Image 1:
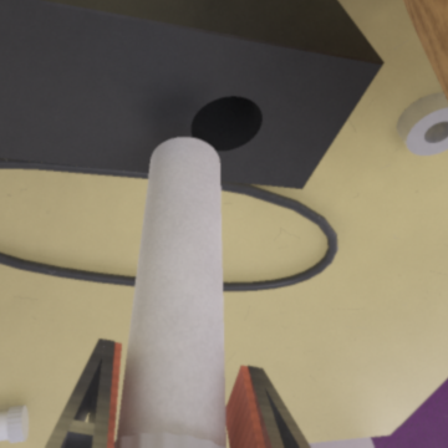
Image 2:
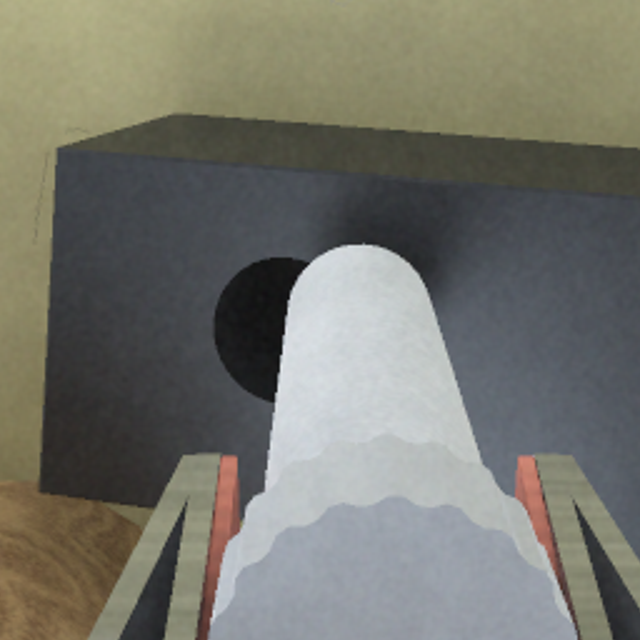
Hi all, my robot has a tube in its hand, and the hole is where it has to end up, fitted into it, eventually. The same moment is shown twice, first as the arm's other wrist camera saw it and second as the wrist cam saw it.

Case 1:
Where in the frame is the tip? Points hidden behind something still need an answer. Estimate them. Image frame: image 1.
[185, 161]
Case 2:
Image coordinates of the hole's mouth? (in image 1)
[226, 124]
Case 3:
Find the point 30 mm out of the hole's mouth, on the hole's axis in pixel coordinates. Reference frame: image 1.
[254, 209]
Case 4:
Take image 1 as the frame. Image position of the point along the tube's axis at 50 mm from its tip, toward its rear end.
[176, 338]
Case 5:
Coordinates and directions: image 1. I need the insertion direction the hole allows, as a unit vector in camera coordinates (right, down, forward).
[-0.11, -0.68, 0.72]
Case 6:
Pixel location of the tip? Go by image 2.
[359, 314]
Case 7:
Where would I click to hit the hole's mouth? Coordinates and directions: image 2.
[284, 330]
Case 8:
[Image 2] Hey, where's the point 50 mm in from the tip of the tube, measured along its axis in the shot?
[373, 474]
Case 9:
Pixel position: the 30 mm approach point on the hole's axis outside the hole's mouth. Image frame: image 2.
[220, 403]
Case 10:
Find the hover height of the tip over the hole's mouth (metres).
0.010 m
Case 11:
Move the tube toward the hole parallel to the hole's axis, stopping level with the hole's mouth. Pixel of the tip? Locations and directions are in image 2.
[372, 295]
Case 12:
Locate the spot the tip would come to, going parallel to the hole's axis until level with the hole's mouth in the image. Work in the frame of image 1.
[179, 135]
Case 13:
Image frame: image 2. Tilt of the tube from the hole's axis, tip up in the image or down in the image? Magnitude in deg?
Up, 1 degree
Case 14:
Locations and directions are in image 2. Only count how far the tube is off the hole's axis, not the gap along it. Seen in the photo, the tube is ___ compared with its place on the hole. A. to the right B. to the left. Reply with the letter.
A
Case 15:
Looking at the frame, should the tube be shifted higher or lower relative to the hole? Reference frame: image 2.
Lower
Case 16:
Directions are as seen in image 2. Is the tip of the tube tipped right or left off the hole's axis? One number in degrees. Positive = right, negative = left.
-11
